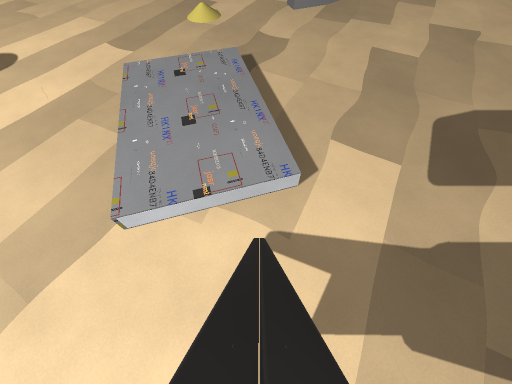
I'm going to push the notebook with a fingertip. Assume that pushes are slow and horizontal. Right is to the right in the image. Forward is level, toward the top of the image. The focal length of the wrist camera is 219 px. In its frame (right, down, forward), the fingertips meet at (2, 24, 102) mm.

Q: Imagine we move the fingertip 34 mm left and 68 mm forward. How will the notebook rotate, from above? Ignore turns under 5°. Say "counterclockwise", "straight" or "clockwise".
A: straight

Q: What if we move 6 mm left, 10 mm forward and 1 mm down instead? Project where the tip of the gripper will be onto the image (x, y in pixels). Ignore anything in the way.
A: (246, 223)
